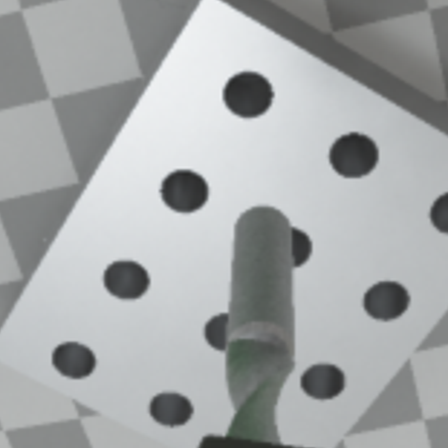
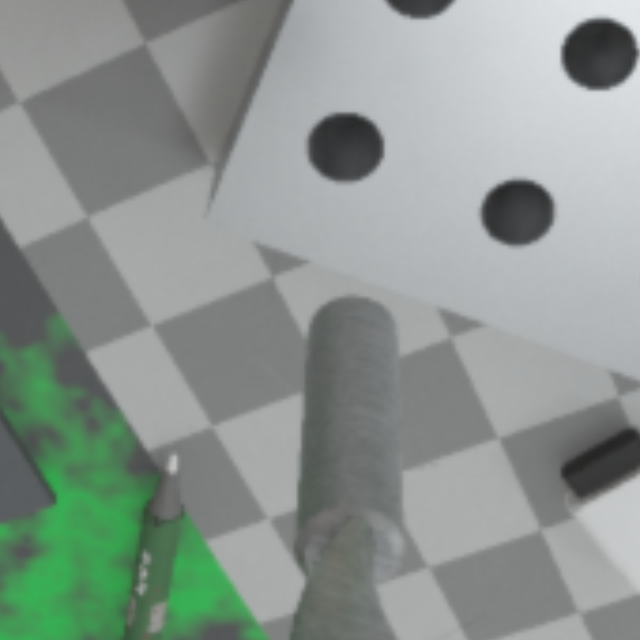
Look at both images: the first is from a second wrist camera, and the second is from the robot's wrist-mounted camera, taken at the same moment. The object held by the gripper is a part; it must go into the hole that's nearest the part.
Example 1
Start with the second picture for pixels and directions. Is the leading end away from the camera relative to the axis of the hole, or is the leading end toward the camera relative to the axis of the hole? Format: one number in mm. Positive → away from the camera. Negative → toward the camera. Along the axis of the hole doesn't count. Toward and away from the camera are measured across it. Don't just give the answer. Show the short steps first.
The second picture: leading end at (352, 330), hole at (345, 147)
The first picture: leading end at (263, 228), hole at (248, 94)
Let g be the gap along the axis, d the offset away from the second picture's camera, and s the offset to the right in the second picture
s ≈ 1.5 mm
In the second picture it looks 20.3 mm out along the axis: 0.4 g + 0.91 d - 0.01 s = 20.3
In the first picture it looks 4.0 mm across the axis (right is positive): -0.99 d - 0.13 s = 4.0
Solving: g = 60.4 mm, d = -4.2 mm
Answer: -4.2
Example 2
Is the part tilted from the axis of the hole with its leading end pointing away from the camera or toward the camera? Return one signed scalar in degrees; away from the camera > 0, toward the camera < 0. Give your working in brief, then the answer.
If it were straight, the part would be seen about 31° from end-on
It's seen about 31° from end-on
Its back end leans 31 - 31 = 0°
Answer: 0
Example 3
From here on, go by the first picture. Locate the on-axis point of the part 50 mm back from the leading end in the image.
(259, 395)
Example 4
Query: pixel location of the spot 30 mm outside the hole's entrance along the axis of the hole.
(244, 148)
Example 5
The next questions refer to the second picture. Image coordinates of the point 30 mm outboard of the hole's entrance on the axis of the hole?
(342, 240)
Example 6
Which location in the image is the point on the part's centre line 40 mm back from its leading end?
(349, 559)
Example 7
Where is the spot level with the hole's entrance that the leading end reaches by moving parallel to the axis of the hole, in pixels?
(356, 121)
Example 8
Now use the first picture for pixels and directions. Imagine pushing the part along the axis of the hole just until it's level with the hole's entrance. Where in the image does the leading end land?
(265, 104)
